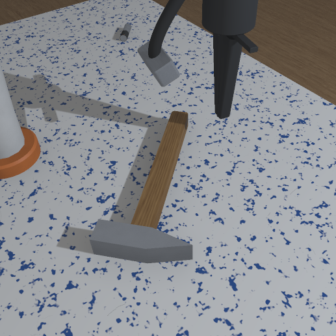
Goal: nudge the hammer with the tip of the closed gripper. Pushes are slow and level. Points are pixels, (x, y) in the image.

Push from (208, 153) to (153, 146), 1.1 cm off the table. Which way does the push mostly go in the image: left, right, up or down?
left

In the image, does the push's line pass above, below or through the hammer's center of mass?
Above it

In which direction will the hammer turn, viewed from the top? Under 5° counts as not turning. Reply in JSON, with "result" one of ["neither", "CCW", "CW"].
{"result": "CCW"}
